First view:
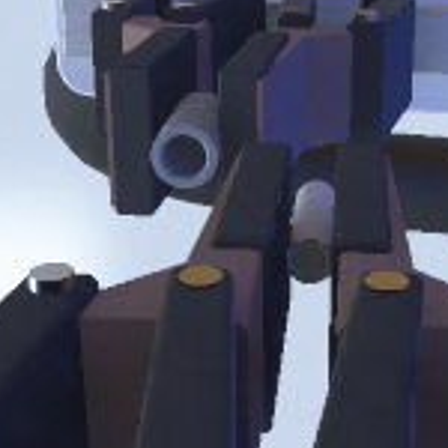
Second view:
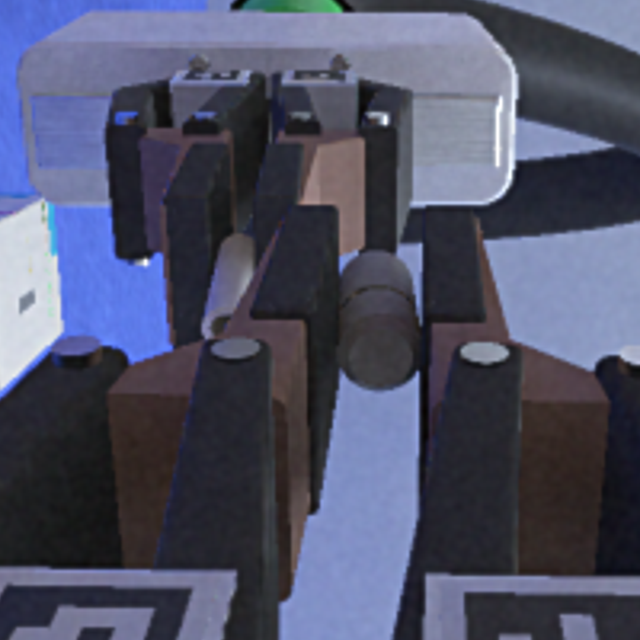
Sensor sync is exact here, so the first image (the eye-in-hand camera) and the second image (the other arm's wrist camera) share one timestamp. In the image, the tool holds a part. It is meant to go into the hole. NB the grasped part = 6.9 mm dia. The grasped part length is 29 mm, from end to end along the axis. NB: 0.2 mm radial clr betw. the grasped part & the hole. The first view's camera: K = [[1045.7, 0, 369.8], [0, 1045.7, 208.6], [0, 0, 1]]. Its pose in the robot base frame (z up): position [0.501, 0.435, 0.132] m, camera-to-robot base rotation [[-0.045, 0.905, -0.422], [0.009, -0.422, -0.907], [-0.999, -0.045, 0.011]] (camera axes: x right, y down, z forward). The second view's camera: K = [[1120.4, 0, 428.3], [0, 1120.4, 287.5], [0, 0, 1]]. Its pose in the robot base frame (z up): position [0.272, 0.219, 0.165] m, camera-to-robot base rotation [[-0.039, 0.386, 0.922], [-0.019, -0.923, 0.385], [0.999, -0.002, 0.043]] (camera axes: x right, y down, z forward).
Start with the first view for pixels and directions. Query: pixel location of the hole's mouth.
(184, 157)
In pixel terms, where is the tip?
(316, 200)
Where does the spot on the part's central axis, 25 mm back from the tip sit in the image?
(311, 252)
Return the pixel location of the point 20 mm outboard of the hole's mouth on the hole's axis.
(162, 197)
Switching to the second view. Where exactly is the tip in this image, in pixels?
(225, 328)
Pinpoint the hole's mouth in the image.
(375, 286)
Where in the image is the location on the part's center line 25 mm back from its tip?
(238, 261)
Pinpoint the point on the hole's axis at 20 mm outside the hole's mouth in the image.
(371, 239)
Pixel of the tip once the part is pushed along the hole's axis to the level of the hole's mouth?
(225, 330)
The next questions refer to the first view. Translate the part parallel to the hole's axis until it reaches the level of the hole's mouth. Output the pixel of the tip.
(317, 199)
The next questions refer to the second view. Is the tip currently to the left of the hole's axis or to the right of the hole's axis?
Left
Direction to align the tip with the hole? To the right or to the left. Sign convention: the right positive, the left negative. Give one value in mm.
21.2
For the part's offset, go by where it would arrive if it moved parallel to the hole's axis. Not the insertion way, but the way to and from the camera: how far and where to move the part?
8.9 mm closer to the camera
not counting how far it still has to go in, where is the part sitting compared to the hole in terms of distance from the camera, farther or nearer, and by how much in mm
farther, 8.9 mm
